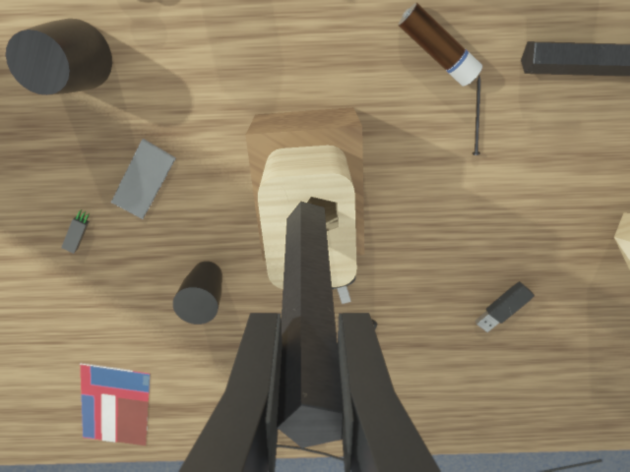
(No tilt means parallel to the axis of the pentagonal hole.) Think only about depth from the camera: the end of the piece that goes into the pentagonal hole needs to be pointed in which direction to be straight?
Away from the camera
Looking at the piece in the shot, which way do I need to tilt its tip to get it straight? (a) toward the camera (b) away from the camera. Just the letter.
b
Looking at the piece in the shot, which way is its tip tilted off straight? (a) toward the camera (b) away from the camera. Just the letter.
a
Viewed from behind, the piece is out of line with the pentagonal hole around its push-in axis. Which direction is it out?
Clockwise
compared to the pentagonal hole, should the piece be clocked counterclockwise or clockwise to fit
counterclockwise
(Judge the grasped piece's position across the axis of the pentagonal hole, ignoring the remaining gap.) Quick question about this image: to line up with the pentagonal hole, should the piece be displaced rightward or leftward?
It should be displaced rightward.
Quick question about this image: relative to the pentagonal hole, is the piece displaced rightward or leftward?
It's displaced leftward.
